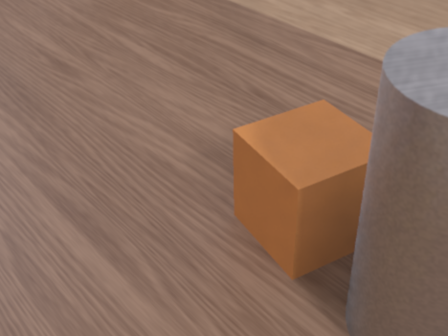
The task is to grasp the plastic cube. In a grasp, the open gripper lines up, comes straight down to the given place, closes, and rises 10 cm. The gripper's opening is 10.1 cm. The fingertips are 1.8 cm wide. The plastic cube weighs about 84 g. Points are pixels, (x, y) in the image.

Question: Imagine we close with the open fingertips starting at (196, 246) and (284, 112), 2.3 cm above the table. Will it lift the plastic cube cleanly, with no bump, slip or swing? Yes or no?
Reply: No
